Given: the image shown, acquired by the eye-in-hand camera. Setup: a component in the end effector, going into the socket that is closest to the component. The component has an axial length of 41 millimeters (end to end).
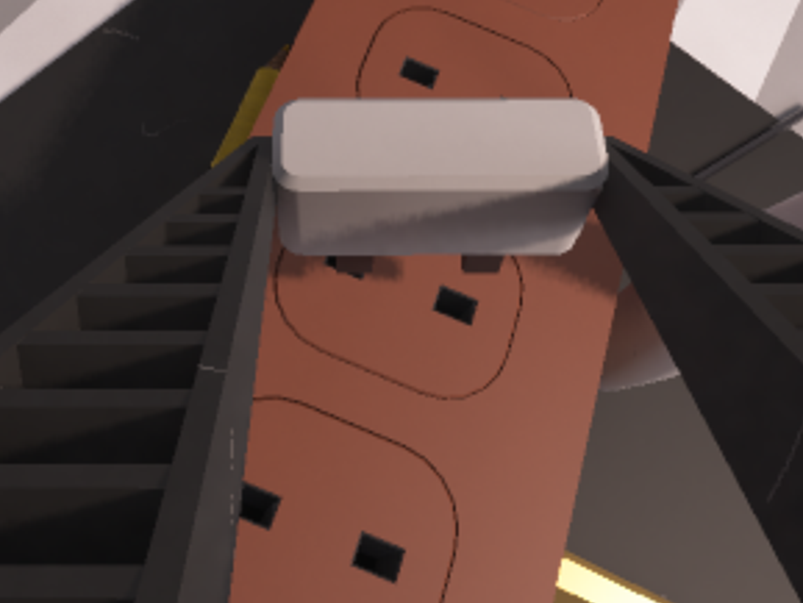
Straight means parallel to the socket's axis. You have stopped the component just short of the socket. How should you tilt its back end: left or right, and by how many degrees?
Right, 11°
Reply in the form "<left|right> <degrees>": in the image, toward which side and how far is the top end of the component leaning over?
left 11
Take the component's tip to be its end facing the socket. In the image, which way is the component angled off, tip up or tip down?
Tip down
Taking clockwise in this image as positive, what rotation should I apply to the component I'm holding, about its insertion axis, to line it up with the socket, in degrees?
+20°
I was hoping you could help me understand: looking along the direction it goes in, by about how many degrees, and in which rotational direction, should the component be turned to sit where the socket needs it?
20° clockwise
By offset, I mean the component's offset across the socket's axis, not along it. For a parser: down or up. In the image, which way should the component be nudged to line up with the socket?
up
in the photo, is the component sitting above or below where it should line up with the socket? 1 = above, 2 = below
2
